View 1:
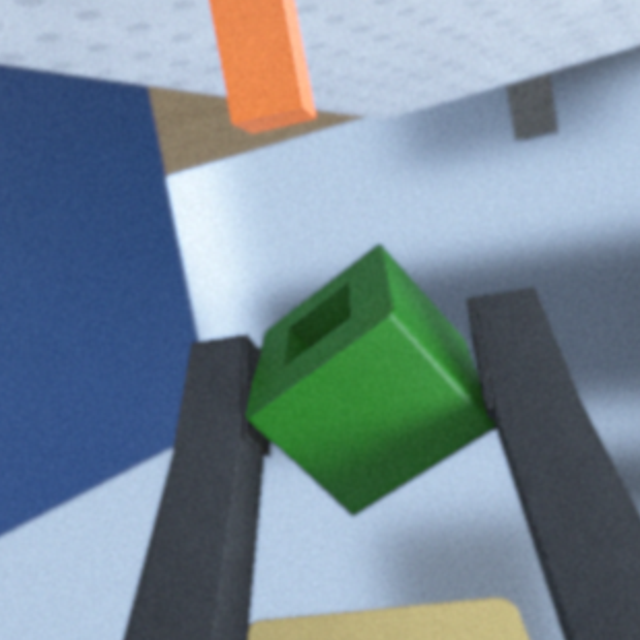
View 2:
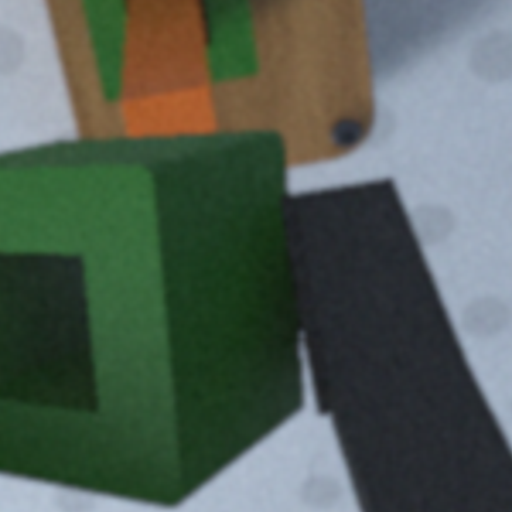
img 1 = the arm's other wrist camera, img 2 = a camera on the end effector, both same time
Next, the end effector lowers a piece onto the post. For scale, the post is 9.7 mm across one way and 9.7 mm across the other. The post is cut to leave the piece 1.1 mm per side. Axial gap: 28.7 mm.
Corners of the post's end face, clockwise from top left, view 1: [232, 123], [302, 107], [316, 118], [252, 133]
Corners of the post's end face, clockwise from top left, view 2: [121, 102], [206, 86], [220, 163], [137, 177]
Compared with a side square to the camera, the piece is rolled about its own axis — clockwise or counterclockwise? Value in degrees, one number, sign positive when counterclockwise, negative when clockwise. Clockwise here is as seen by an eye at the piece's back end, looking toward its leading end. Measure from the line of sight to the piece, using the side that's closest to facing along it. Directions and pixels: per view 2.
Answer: -22
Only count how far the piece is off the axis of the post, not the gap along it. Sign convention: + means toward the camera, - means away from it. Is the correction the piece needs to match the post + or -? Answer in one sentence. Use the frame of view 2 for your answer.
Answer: The correction is +.
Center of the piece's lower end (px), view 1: [317, 322]
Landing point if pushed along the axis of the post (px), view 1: [279, 119]
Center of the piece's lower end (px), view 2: [170, 267]
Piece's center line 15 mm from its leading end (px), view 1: [383, 392]
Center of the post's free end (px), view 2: [171, 133]
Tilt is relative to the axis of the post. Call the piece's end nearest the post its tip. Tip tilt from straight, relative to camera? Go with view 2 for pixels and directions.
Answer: 17° away from the camera.
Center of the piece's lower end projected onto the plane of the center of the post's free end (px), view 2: [167, 139]
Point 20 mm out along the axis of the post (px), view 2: [174, 215]
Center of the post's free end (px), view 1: [275, 121]
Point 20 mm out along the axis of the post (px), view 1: [302, 262]
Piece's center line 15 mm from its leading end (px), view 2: [76, 307]
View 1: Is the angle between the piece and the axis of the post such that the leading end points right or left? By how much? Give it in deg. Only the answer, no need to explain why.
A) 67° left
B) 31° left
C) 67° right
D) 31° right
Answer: B
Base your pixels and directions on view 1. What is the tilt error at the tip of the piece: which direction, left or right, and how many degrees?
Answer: Left, 31°
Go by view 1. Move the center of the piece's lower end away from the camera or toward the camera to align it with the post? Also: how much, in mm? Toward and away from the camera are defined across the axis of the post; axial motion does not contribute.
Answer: 1 mm away
